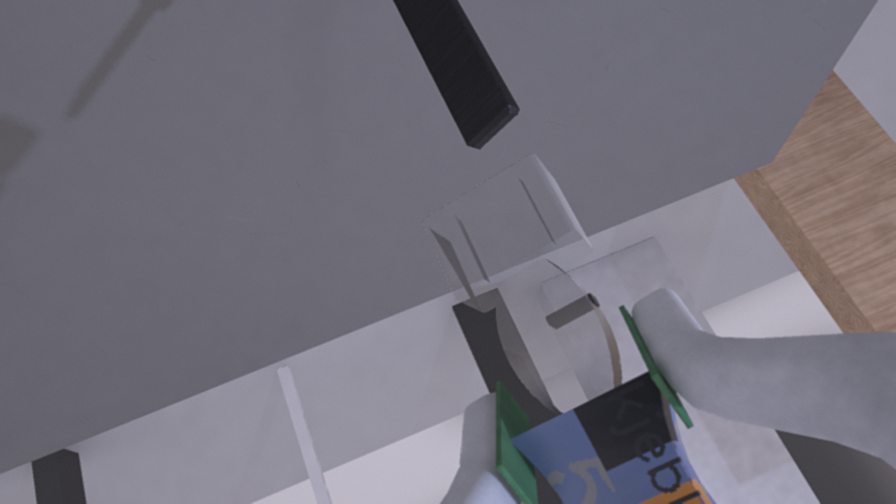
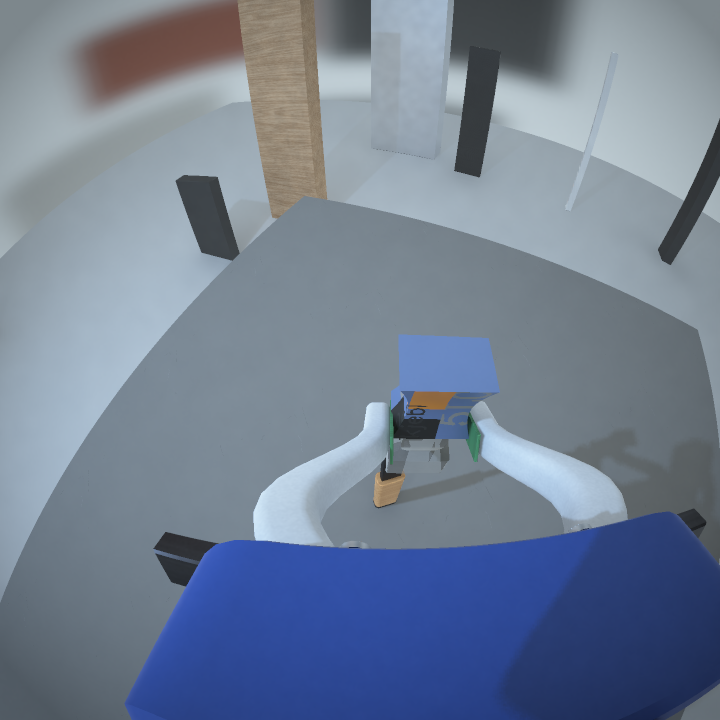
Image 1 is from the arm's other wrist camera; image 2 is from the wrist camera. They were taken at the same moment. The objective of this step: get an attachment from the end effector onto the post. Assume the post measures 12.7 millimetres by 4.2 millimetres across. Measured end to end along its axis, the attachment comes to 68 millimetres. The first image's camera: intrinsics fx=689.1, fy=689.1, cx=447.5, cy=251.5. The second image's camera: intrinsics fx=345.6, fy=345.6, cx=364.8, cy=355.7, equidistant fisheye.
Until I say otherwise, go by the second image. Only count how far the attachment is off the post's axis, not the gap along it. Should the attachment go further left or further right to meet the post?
left
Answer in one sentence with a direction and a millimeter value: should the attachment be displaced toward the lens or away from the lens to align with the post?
It should be displaced 10 mm away from the lens.
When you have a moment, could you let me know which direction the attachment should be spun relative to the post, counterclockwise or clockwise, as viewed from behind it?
Counterclockwise
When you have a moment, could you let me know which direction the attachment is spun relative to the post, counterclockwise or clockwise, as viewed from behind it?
Clockwise
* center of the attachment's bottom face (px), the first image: (489, 199)
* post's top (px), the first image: (495, 131)
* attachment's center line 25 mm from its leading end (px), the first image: (550, 322)
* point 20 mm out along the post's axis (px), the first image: (537, 210)
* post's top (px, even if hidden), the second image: (397, 445)
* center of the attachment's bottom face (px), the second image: (413, 457)
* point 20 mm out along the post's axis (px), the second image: (400, 429)
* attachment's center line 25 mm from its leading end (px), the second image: (422, 433)
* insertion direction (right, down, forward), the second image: [0.01, 0.58, 0.81]
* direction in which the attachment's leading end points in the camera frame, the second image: [0.00, 0.59, 0.81]
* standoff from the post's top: 19 mm
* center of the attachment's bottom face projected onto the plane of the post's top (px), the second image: (408, 470)
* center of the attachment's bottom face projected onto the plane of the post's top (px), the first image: (448, 119)
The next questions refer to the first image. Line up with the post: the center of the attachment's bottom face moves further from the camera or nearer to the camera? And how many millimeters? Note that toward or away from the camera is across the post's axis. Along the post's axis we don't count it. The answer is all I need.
further, 11 mm
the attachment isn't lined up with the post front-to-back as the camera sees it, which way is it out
forward, toward the camera
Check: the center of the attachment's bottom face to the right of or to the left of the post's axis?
left
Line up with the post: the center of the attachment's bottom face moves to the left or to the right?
right
